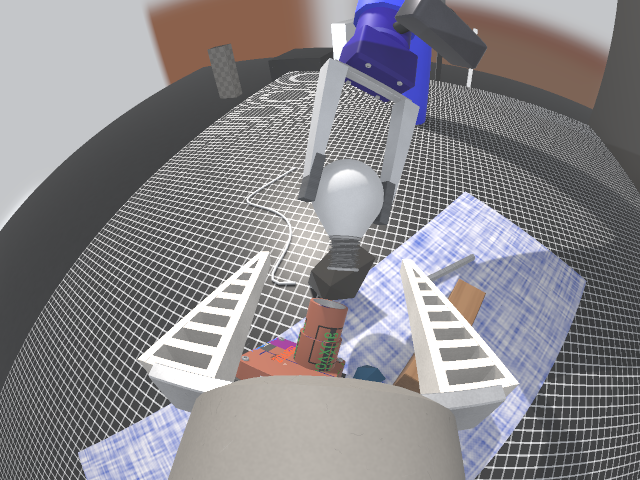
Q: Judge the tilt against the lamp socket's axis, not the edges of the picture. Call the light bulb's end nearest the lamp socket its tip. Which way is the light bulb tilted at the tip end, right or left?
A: Right
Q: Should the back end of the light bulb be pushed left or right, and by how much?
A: Right, 10°
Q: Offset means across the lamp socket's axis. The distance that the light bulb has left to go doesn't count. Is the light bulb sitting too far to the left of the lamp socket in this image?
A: No
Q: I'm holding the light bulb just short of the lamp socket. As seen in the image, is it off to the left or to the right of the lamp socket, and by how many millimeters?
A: To the right, 3.6 mm
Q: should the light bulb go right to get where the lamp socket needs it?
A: no
